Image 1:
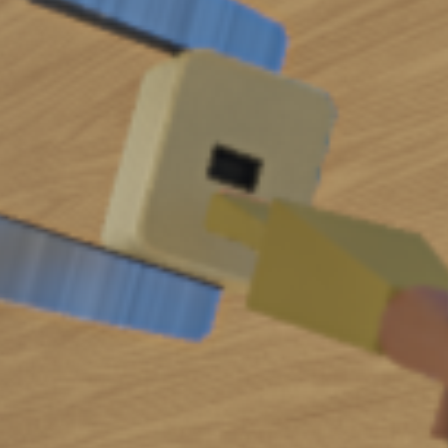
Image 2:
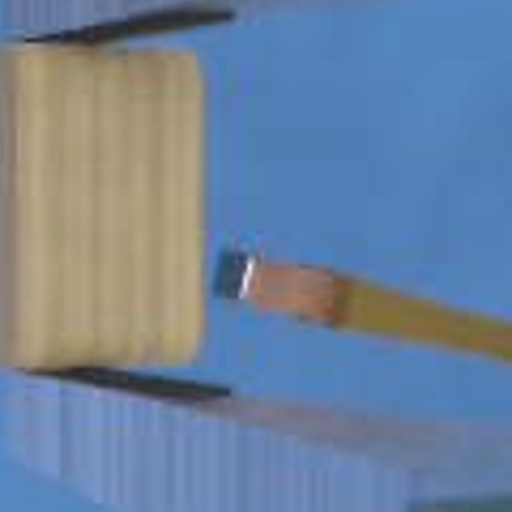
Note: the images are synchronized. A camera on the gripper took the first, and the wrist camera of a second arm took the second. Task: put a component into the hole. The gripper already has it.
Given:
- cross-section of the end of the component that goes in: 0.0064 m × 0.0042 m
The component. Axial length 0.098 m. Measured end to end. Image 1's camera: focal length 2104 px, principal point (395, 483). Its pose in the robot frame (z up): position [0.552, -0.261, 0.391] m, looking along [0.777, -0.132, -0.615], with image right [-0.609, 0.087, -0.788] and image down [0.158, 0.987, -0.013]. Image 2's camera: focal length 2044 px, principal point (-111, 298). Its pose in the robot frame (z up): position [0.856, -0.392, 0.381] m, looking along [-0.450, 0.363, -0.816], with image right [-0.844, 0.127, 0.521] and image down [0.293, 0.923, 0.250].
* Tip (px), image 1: (239, 211)
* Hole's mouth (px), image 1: (234, 168)
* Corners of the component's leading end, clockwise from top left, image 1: (218, 187), (269, 200), (260, 235), (209, 222)
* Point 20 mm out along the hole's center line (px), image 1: (292, 154)
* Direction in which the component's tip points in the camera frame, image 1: [-0.31, -0.27, 0.91]
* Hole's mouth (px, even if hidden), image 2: (152, 206)
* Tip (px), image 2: (230, 275)
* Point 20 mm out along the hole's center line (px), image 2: (361, 204)
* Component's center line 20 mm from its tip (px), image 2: (431, 323)
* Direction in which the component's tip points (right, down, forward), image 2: [-0.94, -0.21, -0.28]
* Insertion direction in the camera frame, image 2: [-0.95, 0.02, -0.30]
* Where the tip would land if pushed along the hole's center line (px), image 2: (153, 276)
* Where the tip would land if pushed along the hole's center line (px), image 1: (220, 215)
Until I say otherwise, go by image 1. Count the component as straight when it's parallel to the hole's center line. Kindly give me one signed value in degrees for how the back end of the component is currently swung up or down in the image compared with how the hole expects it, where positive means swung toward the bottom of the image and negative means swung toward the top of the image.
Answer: +11°
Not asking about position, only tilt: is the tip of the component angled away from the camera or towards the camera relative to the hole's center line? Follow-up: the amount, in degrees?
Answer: Away, 8°
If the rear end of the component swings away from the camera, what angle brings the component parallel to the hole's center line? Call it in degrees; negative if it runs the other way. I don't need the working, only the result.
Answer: 8
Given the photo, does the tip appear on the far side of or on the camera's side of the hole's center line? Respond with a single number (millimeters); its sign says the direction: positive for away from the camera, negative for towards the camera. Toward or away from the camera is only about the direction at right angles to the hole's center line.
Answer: -3.1
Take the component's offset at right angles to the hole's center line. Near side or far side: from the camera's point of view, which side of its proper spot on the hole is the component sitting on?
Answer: Near side
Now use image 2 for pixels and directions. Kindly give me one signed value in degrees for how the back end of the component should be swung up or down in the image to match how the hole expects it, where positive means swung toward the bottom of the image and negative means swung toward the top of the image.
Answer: -13°
